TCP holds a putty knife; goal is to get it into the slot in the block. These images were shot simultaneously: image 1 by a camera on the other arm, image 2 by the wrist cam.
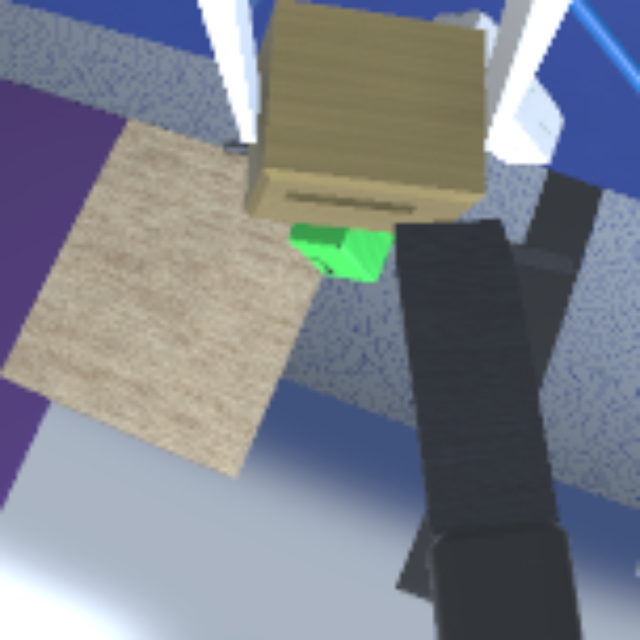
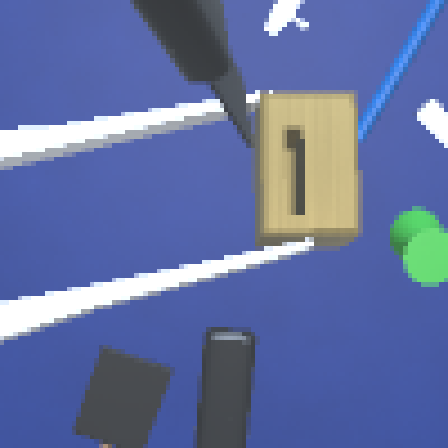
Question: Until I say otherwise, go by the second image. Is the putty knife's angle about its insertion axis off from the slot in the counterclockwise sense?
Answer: Yes.
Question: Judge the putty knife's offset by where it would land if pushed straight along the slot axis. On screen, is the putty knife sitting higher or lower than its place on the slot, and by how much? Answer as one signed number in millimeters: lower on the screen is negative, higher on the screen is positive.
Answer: +14.4 mm
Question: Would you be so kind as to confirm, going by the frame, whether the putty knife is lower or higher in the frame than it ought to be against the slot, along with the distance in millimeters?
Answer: Higher, 14.4 mm
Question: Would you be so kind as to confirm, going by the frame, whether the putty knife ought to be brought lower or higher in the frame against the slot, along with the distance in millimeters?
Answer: Lower, 14.4 mm
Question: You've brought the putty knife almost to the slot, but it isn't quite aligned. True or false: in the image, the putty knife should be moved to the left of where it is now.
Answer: False
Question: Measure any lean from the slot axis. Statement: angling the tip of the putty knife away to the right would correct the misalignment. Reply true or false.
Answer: false
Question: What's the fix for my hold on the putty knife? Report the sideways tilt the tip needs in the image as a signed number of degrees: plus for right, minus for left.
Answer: -13°
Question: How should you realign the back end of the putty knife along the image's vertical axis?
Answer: Tilt it down
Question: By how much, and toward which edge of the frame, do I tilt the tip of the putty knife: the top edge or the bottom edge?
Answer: 6° toward the top edge
